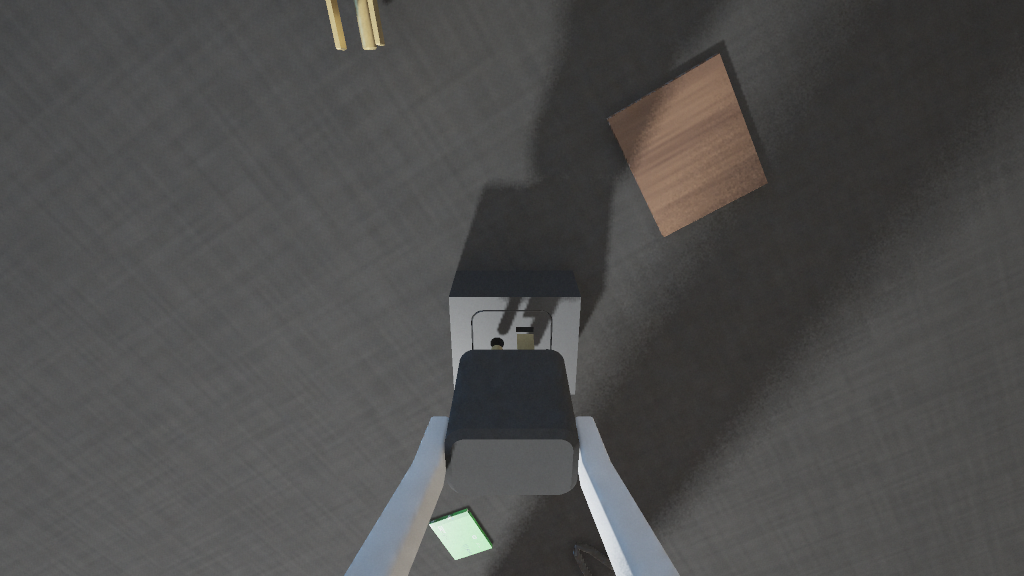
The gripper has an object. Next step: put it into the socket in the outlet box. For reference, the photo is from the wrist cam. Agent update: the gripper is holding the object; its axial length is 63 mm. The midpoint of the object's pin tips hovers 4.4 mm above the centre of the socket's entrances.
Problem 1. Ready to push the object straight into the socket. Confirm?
Yes. It's lined up and straight, so guide it straight in.
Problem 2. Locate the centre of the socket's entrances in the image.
(511, 343)
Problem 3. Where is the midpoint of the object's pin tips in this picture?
(511, 349)
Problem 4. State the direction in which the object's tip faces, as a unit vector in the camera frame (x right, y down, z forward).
[0.00, -0.40, 0.92]
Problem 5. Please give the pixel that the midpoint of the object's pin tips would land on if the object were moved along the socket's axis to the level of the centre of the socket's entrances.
(511, 343)
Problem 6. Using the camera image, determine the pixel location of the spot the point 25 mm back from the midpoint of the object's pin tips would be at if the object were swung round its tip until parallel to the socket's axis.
(511, 386)
